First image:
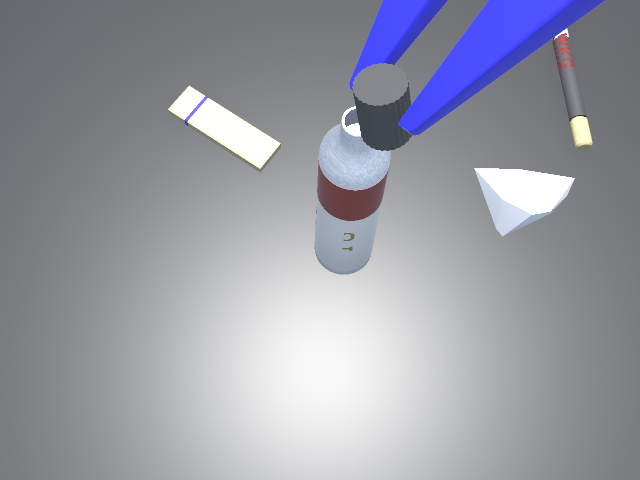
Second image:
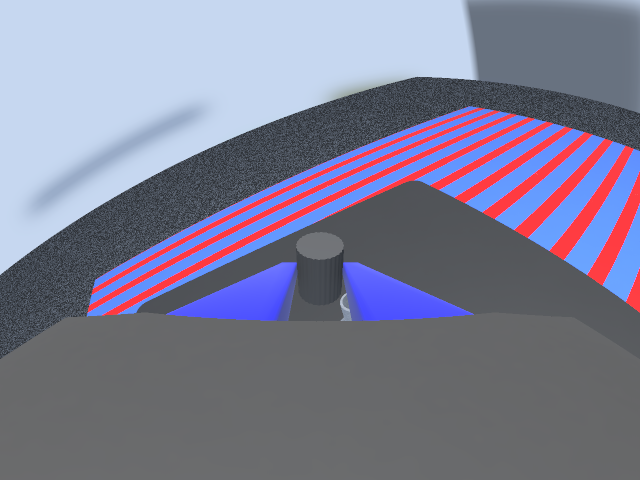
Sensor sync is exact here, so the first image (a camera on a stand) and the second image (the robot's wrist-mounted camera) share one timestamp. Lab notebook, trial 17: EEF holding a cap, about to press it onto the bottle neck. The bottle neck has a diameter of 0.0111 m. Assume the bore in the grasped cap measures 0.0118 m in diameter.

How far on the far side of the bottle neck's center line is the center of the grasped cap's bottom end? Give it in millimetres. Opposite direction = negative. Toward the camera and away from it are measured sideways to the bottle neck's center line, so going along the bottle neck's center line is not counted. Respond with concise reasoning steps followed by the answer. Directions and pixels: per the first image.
The first image: leading end at [387, 129], bottle neck at [358, 121]
The second image: leading end at [320, 290], bottle neck at [353, 300]
Let g be the gap along the axis, d the offset away from the first image's camera, and s the offset to the right in the first image
s ≈ 8.9 mm
In the first image it looks -1.6 mm out along the axis: 0.5 g + 0.86 d - 0.03 s = -1.6
In the second image it looks 6.8 mm out along the axis: 0.69 g - 0.61 d - 0.4 s = 6.8
Solving: g = 9.0 mm, d = -6.8 mm
Answer: -6.8
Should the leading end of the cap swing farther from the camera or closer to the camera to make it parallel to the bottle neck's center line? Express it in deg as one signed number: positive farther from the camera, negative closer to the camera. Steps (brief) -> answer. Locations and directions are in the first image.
If it were straight, the cap would be seen about 30° from end-on
It's seen about 39° from end-on
Its top leans 39 - 30 = 9° farther from the camera, so its leading end points closer to the camera
Answer: 9
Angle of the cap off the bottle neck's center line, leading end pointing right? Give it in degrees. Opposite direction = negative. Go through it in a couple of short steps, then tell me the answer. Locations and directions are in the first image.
Leading end at [387, 129]
20 mm back along its center line: [380, 84]
If it were straight, that would be at [393, 94]
The difference has a component of 14.4 px left
At about 3.58 px/mm, that's 14.4 / 3.58 = 4.0 mm
Its top leans asin(4.0 / 20) = 12° that way, so its leading end points right
Answer: 12
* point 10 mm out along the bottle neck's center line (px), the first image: [361, 104]
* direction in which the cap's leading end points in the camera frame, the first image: [0.15, 0.53, 0.83]
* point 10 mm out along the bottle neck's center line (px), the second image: [349, 281]
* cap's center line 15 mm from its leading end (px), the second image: [320, 257]
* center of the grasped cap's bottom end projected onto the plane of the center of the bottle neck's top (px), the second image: [325, 305]
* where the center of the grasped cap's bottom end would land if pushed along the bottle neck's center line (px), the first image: [384, 144]
